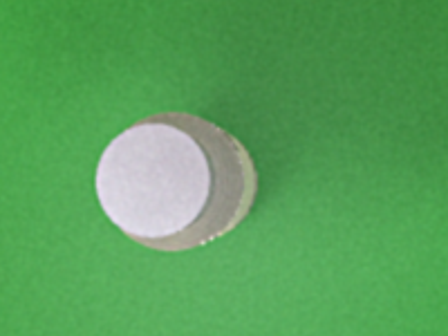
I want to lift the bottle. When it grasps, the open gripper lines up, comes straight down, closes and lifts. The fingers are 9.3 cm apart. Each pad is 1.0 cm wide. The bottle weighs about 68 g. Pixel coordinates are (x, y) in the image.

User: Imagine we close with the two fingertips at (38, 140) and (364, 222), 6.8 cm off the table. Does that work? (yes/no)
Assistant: yes
